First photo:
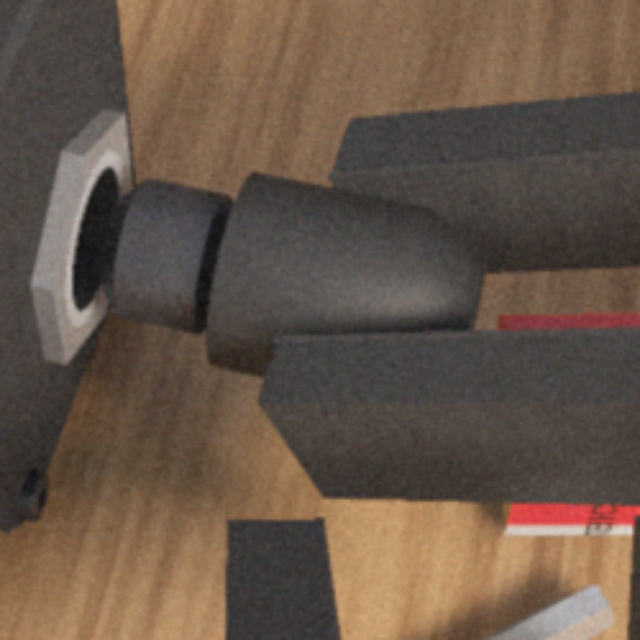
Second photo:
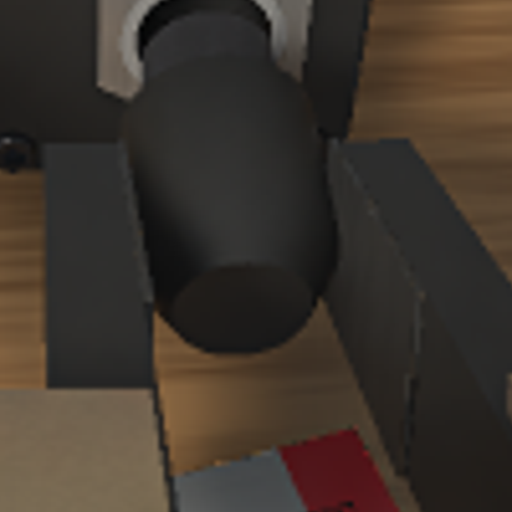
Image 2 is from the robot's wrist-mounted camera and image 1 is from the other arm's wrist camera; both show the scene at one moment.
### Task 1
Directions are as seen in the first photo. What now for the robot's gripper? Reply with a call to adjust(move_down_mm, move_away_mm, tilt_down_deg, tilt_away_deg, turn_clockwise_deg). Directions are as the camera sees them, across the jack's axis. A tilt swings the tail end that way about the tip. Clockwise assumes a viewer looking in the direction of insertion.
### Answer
adjust(0.0, 0.0, 0, 0, 0)
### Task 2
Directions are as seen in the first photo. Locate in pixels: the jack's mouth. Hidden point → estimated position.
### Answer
[95, 239]
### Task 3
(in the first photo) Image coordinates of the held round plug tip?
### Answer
[115, 243]
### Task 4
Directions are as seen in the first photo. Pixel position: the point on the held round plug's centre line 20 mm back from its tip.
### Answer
[286, 280]
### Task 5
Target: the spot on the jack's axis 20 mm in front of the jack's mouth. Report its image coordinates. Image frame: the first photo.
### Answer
[265, 276]
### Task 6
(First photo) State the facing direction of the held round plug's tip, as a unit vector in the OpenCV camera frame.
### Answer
[-0.96, -0.22, 0.17]
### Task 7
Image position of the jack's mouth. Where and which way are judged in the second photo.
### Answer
[203, 39]
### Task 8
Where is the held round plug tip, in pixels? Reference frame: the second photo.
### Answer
[205, 52]
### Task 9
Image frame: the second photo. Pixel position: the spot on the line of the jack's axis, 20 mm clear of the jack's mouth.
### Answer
[220, 152]
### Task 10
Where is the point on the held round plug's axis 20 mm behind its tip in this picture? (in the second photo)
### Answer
[222, 167]
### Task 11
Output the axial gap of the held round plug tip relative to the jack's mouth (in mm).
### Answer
2.4 mm
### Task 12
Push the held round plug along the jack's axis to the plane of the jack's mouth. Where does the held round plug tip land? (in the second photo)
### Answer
[203, 39]
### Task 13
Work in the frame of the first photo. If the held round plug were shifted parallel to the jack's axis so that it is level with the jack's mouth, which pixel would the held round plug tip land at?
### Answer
[95, 239]
